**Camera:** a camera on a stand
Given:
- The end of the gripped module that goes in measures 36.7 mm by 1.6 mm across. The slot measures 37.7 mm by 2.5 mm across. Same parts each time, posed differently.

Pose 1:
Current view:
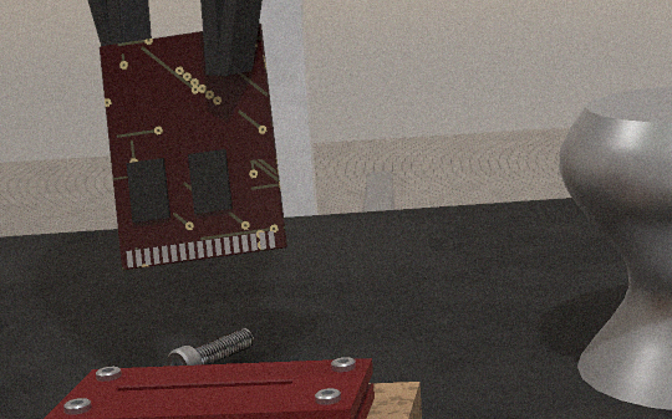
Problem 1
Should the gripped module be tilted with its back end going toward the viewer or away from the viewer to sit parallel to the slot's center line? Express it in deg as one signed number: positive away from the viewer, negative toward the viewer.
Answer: -15
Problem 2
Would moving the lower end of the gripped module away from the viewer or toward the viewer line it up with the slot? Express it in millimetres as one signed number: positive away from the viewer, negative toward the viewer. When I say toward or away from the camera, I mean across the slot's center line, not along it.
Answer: -6
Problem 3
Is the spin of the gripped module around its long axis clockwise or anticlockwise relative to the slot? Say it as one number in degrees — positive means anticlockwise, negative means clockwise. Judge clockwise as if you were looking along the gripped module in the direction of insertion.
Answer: -4
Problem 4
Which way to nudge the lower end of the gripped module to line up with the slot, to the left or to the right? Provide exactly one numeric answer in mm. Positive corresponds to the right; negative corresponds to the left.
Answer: -2
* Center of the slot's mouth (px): (204, 385)
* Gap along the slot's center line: 26 mm

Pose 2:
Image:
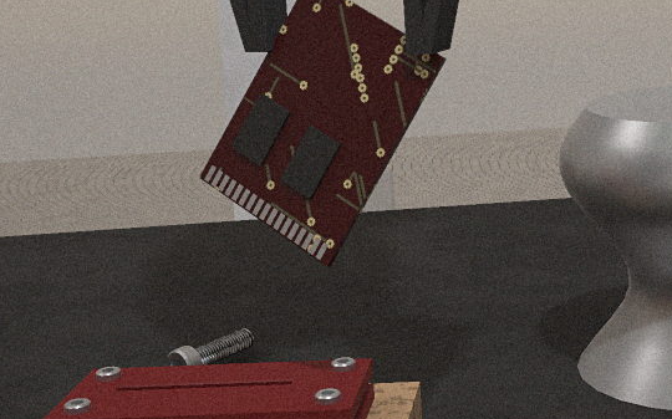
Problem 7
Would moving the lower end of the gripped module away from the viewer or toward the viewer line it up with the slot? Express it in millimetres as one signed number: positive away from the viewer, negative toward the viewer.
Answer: 5
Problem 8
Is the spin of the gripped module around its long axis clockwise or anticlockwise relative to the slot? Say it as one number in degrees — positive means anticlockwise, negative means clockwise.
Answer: -22
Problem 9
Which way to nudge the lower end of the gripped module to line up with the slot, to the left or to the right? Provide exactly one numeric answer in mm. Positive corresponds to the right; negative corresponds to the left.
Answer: -15
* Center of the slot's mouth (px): (204, 385)
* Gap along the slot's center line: 36 mm

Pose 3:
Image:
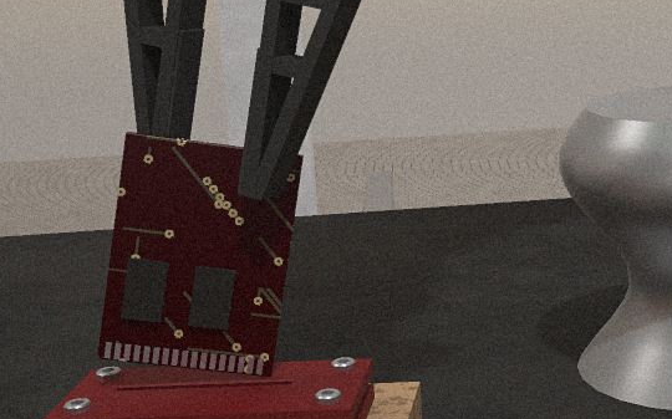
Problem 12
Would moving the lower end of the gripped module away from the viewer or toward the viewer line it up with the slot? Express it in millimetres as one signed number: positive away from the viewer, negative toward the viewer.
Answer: -2
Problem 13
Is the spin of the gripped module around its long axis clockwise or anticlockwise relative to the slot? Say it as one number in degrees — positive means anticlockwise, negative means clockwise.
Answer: 8
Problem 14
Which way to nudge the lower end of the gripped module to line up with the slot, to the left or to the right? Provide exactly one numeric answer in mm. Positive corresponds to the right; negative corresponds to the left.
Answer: 4
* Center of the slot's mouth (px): (204, 385)
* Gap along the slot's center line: 4 mm

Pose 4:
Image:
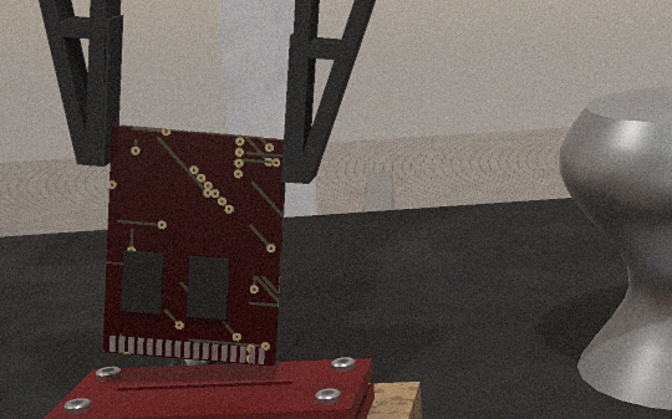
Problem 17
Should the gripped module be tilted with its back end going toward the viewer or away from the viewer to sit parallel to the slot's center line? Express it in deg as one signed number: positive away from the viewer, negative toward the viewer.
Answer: 2
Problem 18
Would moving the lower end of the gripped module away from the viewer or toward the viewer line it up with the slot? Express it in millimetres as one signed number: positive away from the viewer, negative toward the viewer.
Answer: -1
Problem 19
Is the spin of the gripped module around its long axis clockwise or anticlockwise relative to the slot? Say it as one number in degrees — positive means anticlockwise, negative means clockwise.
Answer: 0
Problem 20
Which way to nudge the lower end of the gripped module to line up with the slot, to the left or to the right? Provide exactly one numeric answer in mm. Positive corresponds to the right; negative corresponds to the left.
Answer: 3
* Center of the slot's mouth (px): (204, 385)
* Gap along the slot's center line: 6 mm

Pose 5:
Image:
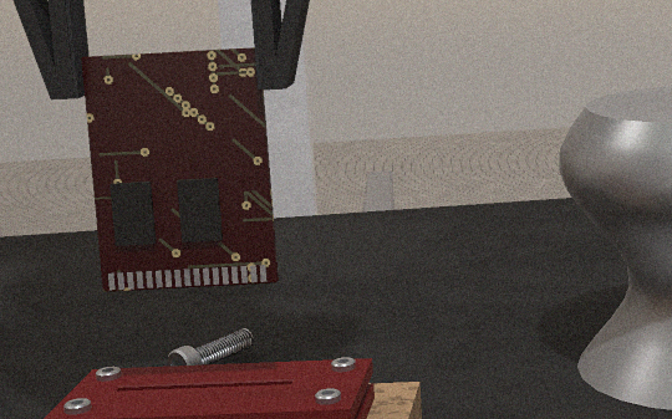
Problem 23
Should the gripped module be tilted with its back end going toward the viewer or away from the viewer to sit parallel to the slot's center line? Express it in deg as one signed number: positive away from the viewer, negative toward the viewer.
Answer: -2
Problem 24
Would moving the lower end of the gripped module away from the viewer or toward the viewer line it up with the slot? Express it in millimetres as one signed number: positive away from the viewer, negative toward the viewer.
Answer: 3
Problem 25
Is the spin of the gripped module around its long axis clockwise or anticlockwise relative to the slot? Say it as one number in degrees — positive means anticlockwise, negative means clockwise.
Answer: 0
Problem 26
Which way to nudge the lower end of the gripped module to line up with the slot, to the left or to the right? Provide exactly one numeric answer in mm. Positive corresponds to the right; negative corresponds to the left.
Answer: 1
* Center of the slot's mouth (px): (204, 385)
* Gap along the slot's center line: 23 mm
